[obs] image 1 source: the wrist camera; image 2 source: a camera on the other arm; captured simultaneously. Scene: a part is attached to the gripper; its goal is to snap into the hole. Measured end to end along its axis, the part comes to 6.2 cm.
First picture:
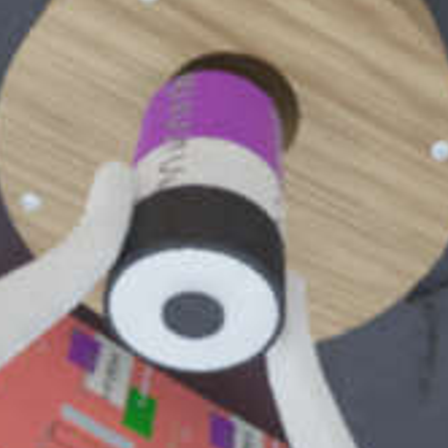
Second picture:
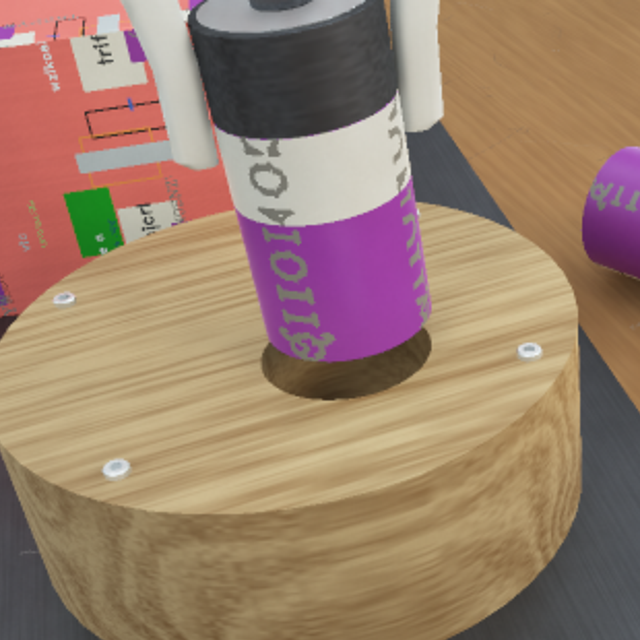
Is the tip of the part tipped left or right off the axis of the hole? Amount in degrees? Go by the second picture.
Right, 2°

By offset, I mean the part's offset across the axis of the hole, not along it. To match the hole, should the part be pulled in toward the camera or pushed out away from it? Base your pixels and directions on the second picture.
Pulled in
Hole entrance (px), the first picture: (229, 116)
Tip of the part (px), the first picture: (211, 132)
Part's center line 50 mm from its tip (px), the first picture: (197, 273)
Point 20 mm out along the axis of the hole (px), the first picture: (223, 160)
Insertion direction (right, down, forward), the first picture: [0.05, -0.40, 0.91]
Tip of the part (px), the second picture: (349, 317)
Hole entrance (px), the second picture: (346, 351)
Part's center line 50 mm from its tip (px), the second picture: (297, 66)
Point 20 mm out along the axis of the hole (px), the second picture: (331, 260)
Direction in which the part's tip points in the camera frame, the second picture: [0.12, 0.76, 0.63]
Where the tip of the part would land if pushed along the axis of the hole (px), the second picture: (352, 340)
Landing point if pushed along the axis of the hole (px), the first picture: (213, 121)

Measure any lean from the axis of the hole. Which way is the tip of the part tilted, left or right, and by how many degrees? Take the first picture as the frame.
Left, 2 degrees

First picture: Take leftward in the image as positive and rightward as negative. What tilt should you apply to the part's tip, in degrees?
-2°
